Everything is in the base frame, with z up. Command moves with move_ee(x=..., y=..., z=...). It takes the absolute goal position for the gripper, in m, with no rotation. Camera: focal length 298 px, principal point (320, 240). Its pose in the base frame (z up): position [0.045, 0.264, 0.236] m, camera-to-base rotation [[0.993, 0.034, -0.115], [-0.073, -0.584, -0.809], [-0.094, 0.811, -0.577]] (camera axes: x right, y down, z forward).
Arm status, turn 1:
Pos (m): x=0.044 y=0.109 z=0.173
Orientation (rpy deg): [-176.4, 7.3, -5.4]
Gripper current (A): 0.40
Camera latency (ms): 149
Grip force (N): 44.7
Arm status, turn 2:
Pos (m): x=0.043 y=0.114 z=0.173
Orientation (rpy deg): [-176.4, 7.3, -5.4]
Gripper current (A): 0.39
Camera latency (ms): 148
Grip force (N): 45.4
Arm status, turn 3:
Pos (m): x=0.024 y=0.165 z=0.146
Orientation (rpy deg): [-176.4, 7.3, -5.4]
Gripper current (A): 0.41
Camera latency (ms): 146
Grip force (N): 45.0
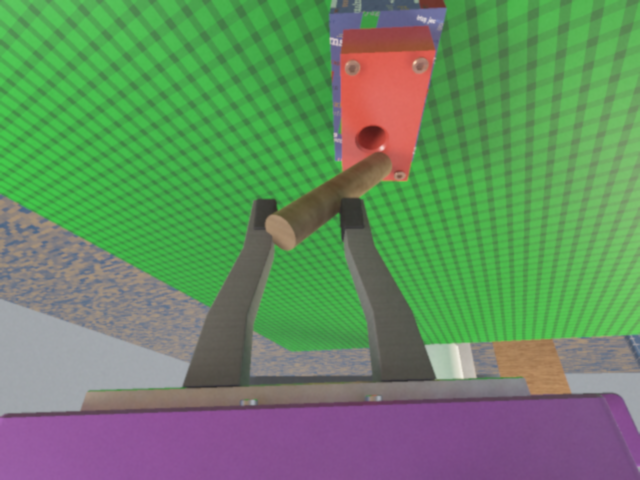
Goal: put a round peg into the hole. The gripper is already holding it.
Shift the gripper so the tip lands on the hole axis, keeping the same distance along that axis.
move_ee(x=0.019, y=0.178, z=0.146)
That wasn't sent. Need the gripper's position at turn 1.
x=0.044 y=0.109 z=0.173
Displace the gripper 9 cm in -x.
move_ee(x=-0.066, y=0.165, z=0.146)
